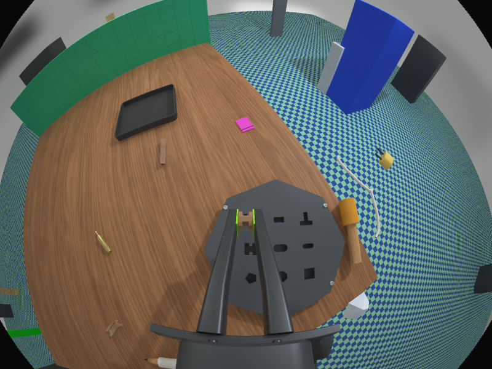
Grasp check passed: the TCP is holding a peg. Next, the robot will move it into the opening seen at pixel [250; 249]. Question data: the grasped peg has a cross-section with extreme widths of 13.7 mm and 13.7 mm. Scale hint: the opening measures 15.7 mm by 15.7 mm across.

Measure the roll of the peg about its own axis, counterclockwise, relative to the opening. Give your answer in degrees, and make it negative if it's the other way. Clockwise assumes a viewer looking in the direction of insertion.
-0.6
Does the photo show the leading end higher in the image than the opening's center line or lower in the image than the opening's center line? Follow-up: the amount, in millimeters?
higher, 25.9 mm
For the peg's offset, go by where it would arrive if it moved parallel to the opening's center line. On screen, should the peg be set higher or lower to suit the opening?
lower
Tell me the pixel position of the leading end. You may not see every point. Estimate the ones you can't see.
[245, 224]
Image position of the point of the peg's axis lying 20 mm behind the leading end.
[245, 221]
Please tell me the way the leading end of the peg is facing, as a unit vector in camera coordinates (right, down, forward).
[0.00, 0.38, 0.93]
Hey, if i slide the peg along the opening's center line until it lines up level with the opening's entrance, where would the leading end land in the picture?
[244, 229]
